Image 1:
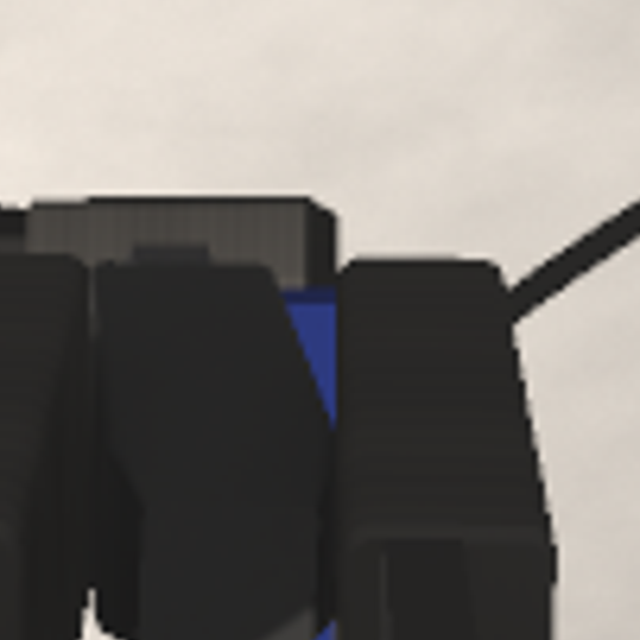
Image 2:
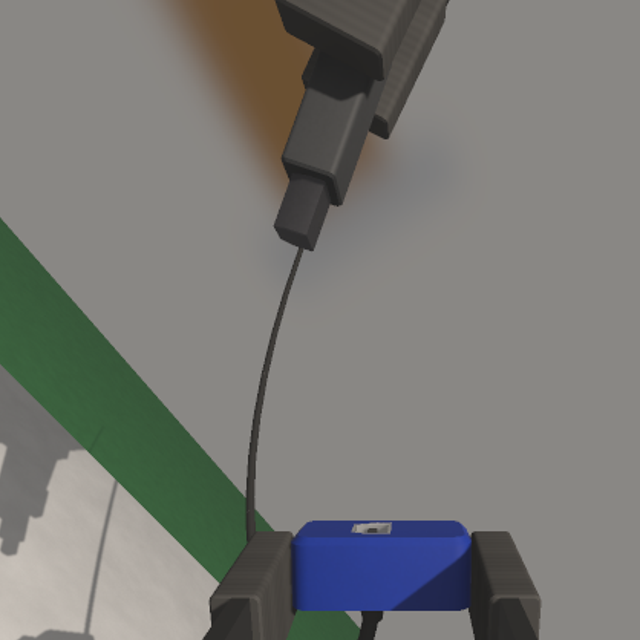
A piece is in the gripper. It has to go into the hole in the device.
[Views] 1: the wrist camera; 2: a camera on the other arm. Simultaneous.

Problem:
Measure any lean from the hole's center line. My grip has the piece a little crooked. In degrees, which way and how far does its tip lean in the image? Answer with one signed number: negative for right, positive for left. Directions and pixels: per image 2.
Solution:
20°

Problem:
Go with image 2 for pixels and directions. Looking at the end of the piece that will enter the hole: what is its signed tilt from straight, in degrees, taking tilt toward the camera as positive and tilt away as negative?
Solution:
5°

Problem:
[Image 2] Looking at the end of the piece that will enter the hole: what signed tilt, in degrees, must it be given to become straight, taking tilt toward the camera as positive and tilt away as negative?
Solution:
-5°

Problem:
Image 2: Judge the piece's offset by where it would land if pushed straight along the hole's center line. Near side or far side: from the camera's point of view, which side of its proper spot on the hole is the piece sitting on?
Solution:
Near side

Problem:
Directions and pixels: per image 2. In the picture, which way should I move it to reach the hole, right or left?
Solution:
right
